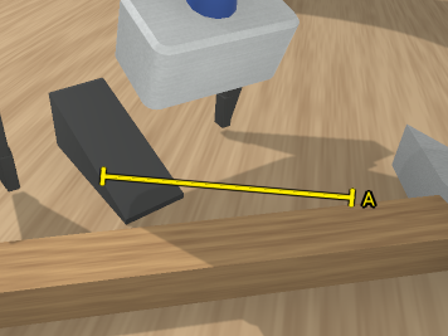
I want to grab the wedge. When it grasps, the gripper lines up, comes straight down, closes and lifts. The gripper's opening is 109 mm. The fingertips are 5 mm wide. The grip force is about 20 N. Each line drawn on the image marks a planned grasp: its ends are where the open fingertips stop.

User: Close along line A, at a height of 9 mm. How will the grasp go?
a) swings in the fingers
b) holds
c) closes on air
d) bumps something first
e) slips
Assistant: d
